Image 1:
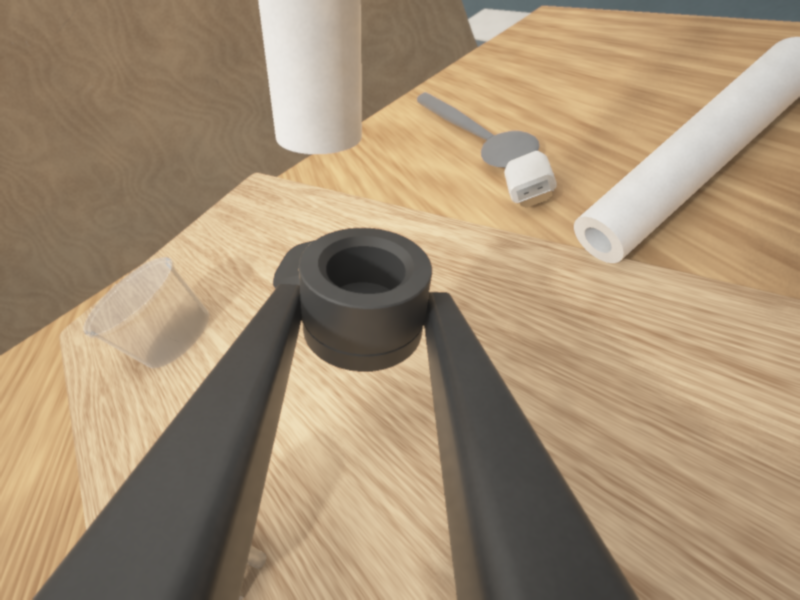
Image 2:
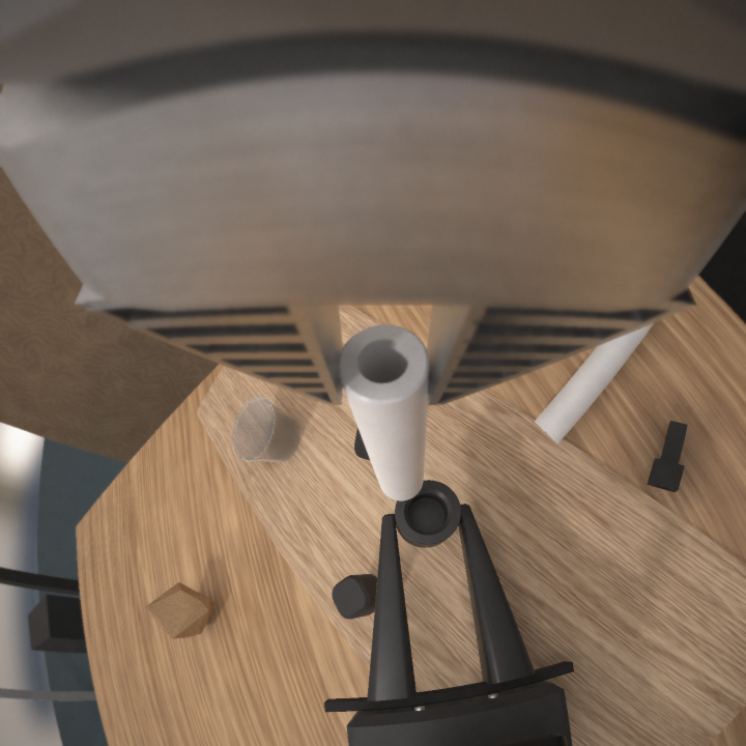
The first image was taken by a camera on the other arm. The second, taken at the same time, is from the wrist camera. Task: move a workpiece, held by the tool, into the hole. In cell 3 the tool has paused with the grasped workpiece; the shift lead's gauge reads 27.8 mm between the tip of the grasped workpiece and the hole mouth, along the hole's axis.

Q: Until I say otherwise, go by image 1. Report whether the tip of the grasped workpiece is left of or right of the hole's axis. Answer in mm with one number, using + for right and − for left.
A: -12.0
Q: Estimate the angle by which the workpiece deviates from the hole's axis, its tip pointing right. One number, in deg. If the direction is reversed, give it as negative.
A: 2
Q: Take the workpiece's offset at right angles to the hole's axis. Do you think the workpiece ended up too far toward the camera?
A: No
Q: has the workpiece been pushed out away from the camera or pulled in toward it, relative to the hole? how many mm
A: pushed out away from the camera, 13.4 mm
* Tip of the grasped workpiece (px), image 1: [319, 136]
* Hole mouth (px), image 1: [366, 262]
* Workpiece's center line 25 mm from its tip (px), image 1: [311, 18]
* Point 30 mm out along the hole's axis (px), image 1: [371, 153]
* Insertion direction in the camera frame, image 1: [-0.08, 0.75, 0.65]
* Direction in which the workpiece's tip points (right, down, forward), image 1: [-0.03, 0.76, 0.65]
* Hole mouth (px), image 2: [428, 511]
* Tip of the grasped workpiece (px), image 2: [401, 479]
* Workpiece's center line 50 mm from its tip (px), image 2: [396, 445]
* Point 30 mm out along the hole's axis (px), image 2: [432, 501]
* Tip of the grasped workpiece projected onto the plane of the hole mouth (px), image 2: [400, 491]
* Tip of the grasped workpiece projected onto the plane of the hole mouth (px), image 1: [321, 233]
